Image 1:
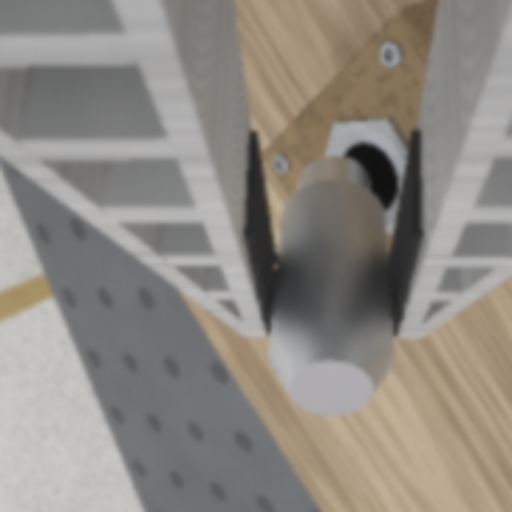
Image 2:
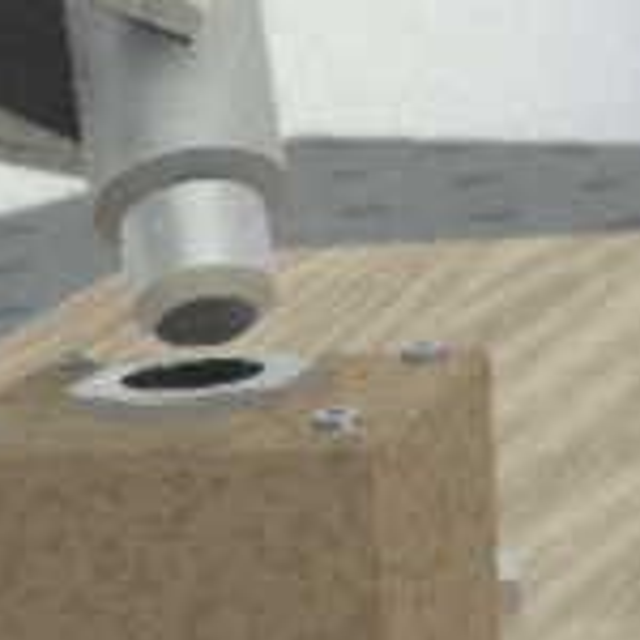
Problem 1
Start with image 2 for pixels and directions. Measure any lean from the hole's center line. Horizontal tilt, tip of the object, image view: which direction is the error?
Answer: Right
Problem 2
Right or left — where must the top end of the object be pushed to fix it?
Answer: It must be pushed to the right.
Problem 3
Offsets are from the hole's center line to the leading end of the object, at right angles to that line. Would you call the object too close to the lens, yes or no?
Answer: Yes
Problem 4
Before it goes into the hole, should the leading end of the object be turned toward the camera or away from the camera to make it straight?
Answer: away
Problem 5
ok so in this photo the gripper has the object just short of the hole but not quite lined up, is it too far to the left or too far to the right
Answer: too far to the right
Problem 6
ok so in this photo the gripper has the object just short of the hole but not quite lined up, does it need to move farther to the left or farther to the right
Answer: farther to the left
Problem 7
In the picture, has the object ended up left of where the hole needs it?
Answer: No
